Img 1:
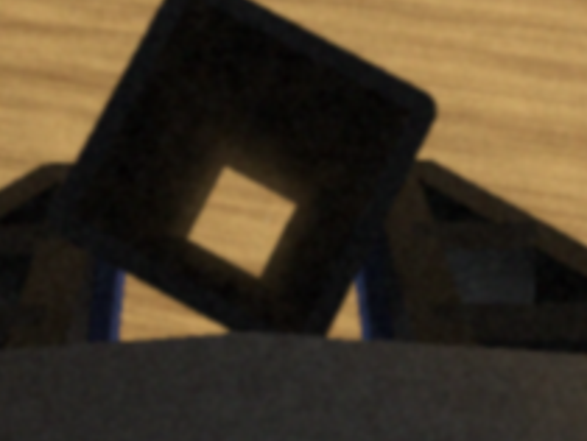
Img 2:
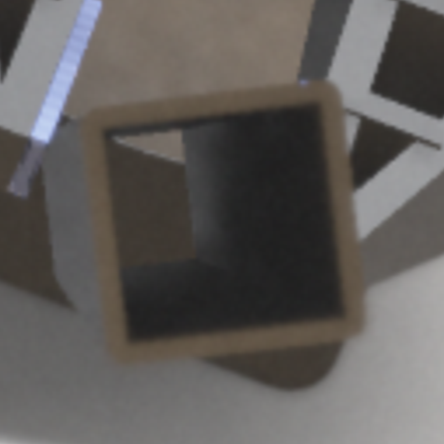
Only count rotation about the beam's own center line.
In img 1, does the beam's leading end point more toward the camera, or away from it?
Away
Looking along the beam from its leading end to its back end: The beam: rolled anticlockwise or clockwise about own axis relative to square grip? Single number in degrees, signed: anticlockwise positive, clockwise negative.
29
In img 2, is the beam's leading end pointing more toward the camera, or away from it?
Toward
